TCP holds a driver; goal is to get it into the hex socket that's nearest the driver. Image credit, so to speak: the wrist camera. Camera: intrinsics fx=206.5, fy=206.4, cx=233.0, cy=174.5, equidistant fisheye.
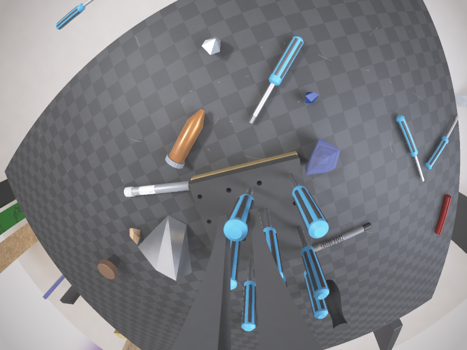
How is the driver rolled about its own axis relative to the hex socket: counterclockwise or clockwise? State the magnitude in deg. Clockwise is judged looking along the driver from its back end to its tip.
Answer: Can't tell exactly from this view: probably between 12° clockwise and 34° counterclockwise. I'd look again from closer, or from another side.
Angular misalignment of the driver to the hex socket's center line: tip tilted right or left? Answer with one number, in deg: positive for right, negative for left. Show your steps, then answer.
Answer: Tip at (250, 188)
50 mm back along its center line: (246, 199)
If it were straight, that would be at (250, 209)
The difference has a component of 3.5 px left
At about 1.09 px/mm, that's 3.5 / 1.09 = 3.2 mm
Its back end leans asin(3.2 / 50) = 4° that way, so its tip points right
So: 4
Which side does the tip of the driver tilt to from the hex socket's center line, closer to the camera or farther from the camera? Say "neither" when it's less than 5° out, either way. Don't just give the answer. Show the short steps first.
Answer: Tip at (250, 188)
50 mm back along its center line: (246, 199)
If it were straight, that would be at (250, 209)
The difference has a component of 8.9 px closer to the camera
At about 0.97 px/mm, that's 8.9 / 0.97 = 9.2 mm
Its back end leans asin(9.2 / 50) = 11° that way, so its tip points farther from the camera
So: farther
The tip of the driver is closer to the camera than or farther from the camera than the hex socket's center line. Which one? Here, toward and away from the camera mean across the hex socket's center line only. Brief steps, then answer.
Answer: Tip at (250, 188), hex socket at (259, 183)
Gap along the axis ≈ 5.7 mm
Pushed straight in, it lands at (250, 186)
Its miss has a component of 2.9 px farther from the camera
Scale that way ≈ 0.8 px/mm
Offset = 2.9 / 0.8 = 3.6 mm
So: farther
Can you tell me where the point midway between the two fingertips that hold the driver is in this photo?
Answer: (239, 216)
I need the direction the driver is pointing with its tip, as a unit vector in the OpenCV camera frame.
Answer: [0.16, -0.14, 0.98]
